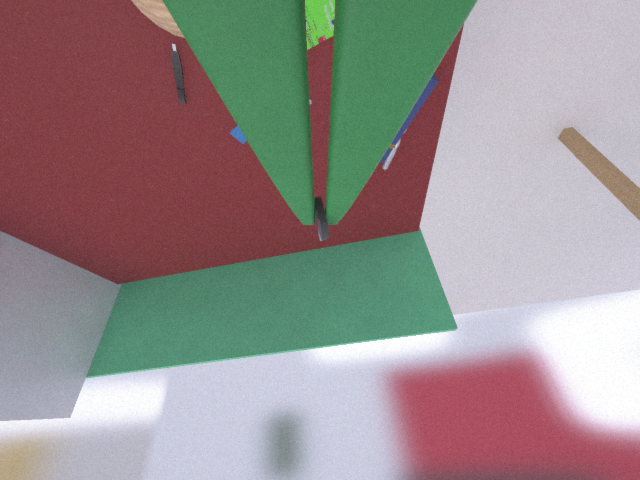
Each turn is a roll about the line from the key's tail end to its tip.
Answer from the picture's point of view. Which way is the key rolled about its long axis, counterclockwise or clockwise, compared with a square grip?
counterclockwise
